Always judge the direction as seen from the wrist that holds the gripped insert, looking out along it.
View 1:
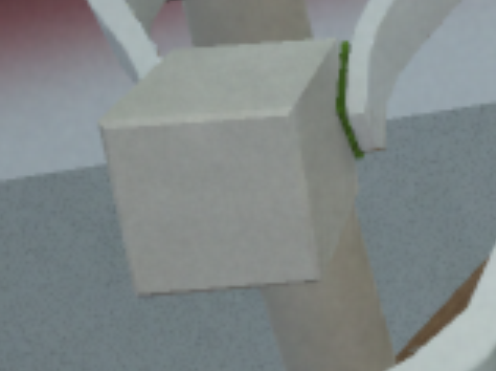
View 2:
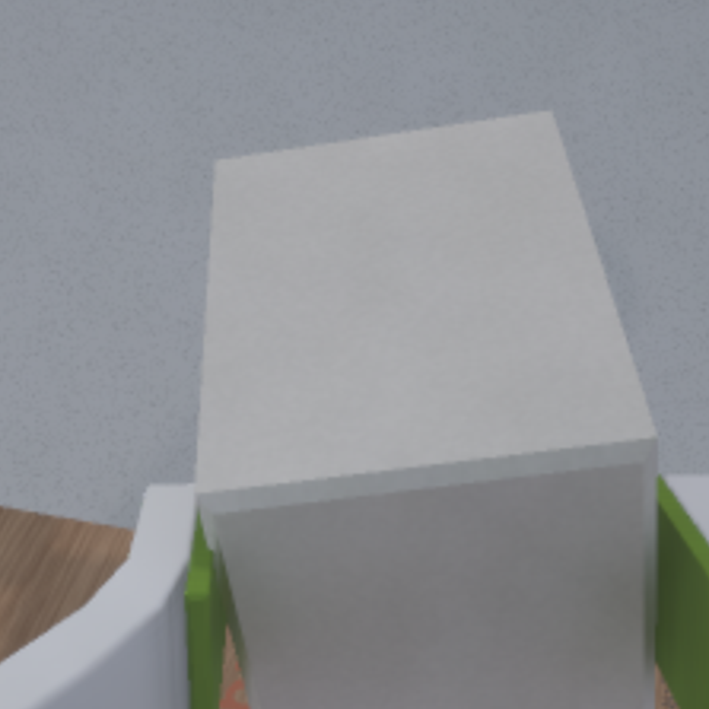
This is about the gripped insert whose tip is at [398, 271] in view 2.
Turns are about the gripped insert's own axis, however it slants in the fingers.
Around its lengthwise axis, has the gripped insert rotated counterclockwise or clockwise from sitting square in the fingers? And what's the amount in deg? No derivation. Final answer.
Counterclockwise, 8 deg
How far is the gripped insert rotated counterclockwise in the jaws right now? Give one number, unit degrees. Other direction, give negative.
8
